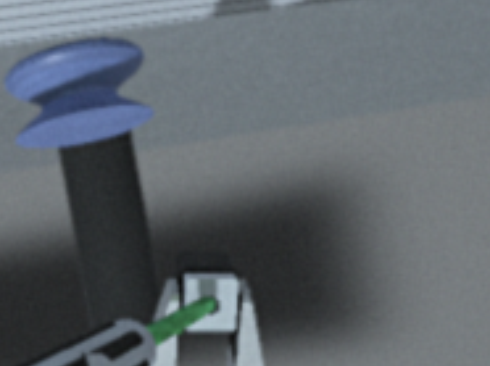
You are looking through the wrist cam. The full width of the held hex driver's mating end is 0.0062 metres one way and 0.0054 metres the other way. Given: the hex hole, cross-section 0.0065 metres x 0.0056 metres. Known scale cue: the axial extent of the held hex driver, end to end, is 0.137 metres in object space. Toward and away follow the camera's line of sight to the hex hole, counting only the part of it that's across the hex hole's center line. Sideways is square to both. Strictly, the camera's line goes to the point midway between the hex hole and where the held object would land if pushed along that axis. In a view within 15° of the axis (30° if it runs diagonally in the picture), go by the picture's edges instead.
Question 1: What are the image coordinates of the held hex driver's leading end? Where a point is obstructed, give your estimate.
(207, 304)
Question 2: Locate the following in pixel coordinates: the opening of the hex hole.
(211, 305)
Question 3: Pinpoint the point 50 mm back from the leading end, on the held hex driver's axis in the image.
(153, 335)
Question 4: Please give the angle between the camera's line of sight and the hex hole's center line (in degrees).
17 degrees
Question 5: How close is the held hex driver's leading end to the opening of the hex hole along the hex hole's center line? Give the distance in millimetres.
Can't tell exactly at this size: roughly 0 to 9 mm. A closer look would settle it.
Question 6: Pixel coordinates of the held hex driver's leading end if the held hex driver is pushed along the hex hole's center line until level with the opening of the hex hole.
(206, 303)
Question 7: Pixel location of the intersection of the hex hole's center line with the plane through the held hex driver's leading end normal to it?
(211, 306)
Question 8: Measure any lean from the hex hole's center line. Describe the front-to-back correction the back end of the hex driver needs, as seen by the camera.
Leaning away from the camera
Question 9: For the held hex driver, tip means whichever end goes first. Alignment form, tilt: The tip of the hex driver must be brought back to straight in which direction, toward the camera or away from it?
The tip must be brought back 14° toward the camera.
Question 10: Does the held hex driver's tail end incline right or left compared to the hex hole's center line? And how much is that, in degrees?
Left, 19 degrees
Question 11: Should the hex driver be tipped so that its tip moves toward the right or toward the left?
Its tip should move toward the left.
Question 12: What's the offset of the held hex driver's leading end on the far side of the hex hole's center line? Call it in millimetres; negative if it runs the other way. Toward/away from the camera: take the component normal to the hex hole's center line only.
-1
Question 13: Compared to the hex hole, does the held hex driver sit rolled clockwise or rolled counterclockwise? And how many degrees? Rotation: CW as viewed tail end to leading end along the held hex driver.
Hard to tell from this view: probably between 2 degrees clockwise and 32 degrees counterclockwise. A closer look or another angle would help.
